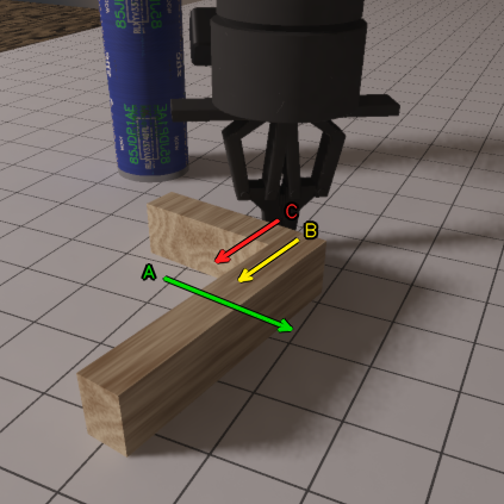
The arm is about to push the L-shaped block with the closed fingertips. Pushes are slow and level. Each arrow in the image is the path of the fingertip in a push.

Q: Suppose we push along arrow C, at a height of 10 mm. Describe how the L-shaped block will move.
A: It slides, and turns counterclockwise by about 15° (seen from above).
